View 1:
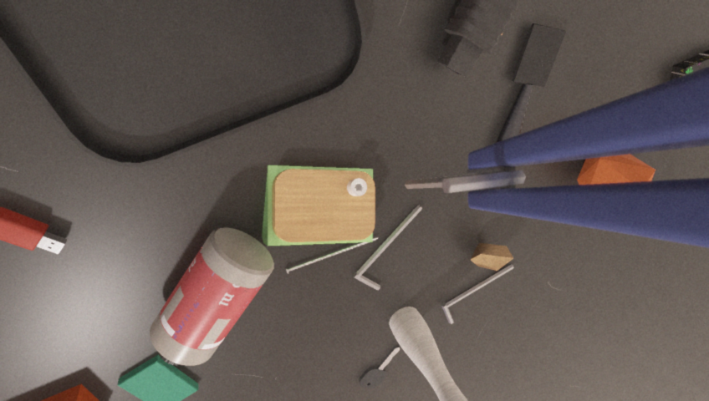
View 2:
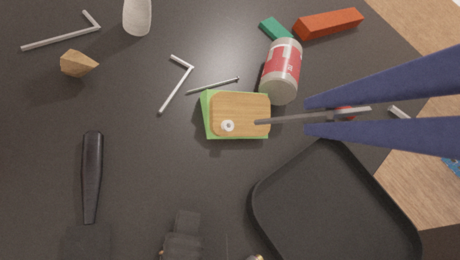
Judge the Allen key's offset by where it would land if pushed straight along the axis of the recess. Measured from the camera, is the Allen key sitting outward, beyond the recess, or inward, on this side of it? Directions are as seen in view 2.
Inward

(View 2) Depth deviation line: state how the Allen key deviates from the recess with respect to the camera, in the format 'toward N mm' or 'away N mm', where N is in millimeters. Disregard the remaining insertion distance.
toward 3.2 mm

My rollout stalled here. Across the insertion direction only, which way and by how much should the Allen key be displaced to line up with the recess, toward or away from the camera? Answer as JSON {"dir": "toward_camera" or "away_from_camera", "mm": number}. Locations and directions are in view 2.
{"dir": "away_from_camera", "mm": 3.2}

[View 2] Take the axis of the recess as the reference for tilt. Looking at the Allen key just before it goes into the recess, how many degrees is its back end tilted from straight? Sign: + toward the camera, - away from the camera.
-2°
